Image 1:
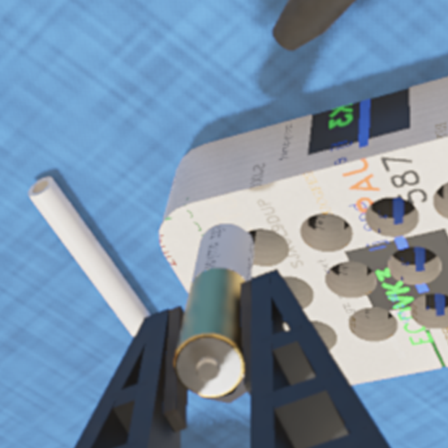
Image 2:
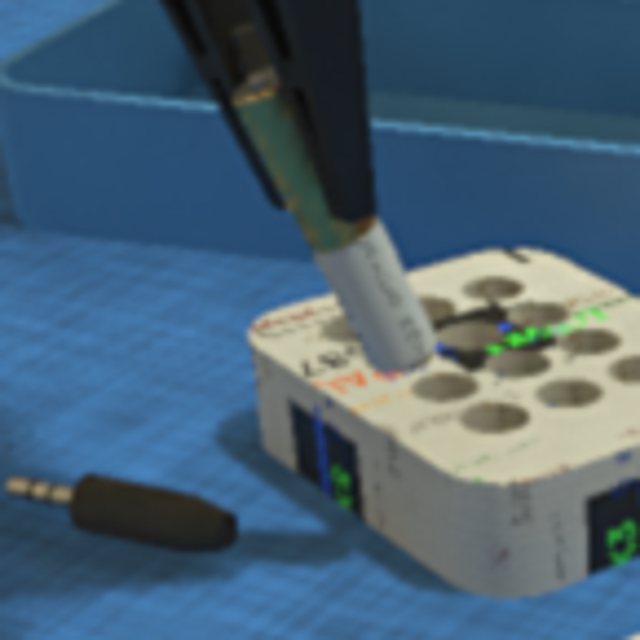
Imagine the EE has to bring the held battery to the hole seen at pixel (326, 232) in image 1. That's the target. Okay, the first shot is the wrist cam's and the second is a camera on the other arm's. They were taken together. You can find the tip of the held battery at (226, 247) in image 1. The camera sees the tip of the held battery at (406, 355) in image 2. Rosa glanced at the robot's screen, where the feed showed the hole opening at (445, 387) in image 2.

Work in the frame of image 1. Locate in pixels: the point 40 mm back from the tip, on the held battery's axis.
(210, 353)
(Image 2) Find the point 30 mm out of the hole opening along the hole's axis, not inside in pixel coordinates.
(430, 207)
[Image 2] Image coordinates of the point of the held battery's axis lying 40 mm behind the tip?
(279, 108)
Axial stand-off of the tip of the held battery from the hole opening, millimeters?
14.7 mm
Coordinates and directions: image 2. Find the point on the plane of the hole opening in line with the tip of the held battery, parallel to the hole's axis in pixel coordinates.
(414, 444)
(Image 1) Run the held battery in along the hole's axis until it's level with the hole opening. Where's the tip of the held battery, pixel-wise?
(236, 197)
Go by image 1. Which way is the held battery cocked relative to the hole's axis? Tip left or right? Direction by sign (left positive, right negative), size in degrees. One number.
2
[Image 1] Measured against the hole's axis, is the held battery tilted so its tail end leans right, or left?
right
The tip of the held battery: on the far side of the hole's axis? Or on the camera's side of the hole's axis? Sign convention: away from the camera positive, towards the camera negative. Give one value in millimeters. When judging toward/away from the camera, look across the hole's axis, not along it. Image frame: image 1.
-6.2
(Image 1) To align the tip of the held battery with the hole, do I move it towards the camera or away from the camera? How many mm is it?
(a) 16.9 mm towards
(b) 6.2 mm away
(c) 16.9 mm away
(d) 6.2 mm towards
b
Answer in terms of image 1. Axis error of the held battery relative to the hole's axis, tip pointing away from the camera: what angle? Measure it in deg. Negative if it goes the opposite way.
20
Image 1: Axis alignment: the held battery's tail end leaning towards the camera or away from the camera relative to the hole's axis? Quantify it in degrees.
towards, 20°
